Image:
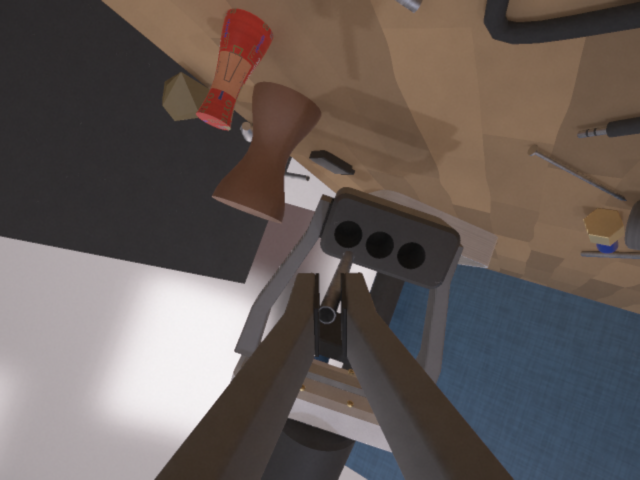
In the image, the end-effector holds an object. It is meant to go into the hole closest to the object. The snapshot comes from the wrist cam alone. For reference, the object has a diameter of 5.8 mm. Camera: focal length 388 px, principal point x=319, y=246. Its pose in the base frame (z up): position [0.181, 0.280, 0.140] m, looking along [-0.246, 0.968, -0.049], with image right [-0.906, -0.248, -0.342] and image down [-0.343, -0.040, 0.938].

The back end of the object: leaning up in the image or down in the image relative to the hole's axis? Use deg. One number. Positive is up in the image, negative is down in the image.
1
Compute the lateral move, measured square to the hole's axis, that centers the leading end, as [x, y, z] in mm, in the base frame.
[2.3, -0.9, -4.5]
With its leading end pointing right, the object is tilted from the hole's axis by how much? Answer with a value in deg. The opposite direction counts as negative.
5
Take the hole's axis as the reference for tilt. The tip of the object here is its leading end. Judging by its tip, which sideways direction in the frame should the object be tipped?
Left
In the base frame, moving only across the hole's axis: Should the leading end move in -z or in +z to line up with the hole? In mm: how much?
4.5 mm -z
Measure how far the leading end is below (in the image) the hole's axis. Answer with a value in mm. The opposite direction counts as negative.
5.1
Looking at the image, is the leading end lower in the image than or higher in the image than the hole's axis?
lower
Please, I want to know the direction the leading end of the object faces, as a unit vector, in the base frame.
[-0.31, 0.90, -0.32]
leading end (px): x=348, y=256
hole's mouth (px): x=348, y=234
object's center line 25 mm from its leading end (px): x=342, y=271
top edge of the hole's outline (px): x=348, y=220
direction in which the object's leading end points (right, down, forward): [0.17, -0.23, 0.96]
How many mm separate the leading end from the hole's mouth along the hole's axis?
Can't tell exactly from nearly end-on: probably 10 to 32 mm. A side view would help.
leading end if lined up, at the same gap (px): x=347, y=246
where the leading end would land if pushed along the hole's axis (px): x=348, y=243
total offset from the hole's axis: 5.1 mm
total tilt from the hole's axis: 5°
